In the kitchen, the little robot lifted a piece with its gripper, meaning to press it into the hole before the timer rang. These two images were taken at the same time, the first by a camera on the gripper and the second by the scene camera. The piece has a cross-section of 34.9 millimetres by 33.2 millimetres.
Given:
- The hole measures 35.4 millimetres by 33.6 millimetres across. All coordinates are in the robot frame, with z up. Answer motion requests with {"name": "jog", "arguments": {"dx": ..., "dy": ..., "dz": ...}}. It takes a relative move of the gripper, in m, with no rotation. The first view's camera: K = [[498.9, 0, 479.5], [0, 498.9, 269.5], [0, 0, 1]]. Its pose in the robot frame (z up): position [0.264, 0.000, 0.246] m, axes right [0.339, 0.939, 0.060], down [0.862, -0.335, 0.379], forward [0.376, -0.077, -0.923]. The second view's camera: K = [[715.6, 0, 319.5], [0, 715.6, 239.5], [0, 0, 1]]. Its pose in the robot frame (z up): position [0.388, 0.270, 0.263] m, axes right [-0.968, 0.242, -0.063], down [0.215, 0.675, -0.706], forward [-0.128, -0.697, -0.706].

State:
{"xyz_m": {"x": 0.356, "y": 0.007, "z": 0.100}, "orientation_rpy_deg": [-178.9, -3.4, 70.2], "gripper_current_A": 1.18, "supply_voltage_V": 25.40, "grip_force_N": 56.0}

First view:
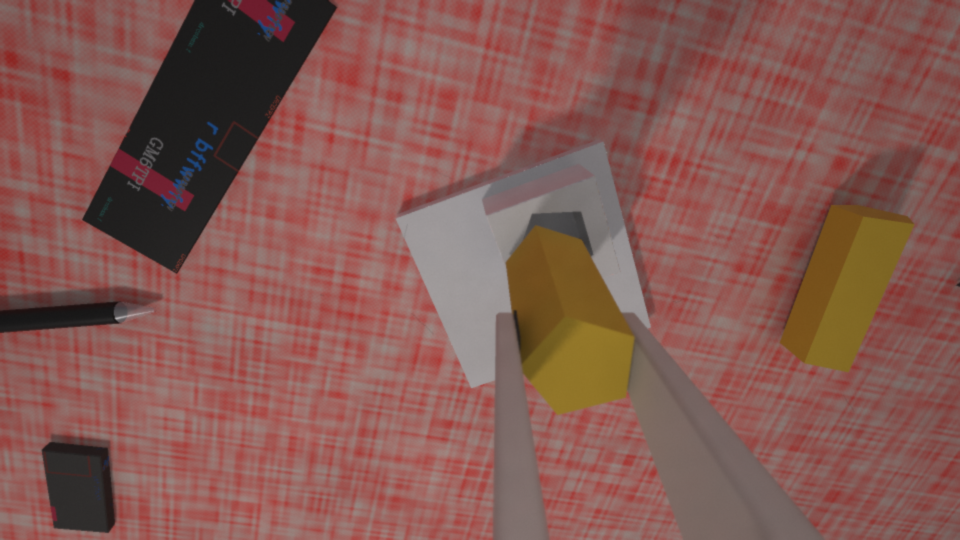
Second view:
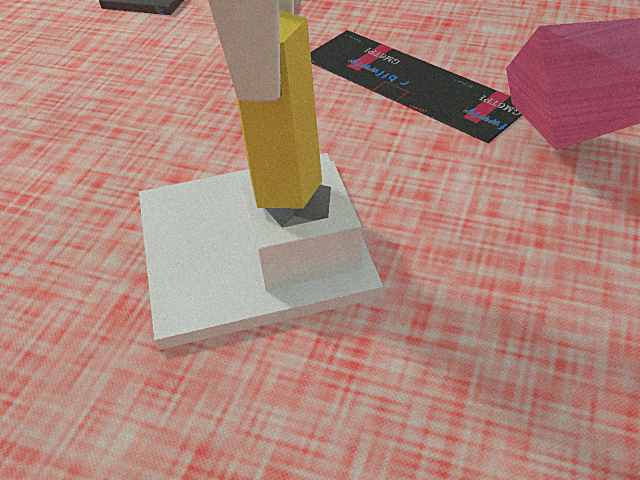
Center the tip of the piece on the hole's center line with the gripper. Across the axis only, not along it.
{"name": "jog", "arguments": {"dx": -0.005, "dy": 0.007, "dz": 0.000}}
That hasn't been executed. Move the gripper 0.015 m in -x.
{"name": "jog", "arguments": {"dx": -0.015, "dy": 0.000, "dz": 0.000}}
